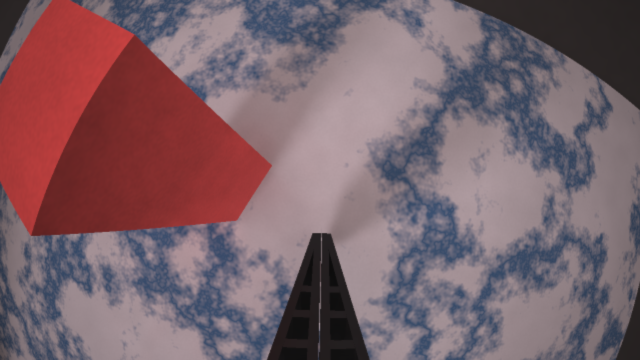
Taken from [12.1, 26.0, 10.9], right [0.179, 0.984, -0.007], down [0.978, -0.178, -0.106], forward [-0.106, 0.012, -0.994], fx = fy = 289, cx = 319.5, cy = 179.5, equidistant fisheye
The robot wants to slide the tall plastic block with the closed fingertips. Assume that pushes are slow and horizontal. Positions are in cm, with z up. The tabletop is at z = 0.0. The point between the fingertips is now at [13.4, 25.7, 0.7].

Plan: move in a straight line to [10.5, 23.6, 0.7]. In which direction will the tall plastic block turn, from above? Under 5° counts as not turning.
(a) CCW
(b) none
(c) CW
a

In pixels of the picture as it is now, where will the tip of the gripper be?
[249, 176]

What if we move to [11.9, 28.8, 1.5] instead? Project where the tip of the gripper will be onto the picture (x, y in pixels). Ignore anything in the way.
[403, 186]

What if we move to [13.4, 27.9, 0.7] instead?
[382, 234]

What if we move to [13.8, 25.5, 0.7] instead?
[317, 257]

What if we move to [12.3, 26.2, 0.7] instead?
[330, 213]
